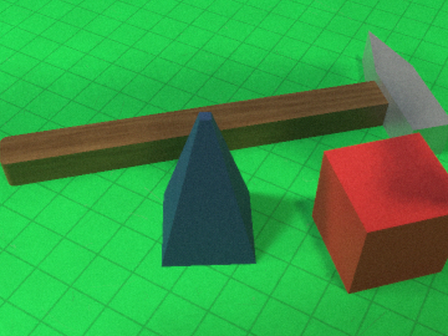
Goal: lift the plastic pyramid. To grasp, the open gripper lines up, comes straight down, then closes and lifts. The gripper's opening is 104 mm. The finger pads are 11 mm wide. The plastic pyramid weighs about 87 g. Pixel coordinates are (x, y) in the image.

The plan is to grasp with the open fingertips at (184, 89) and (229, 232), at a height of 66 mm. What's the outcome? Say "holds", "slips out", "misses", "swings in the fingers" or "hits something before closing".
holds
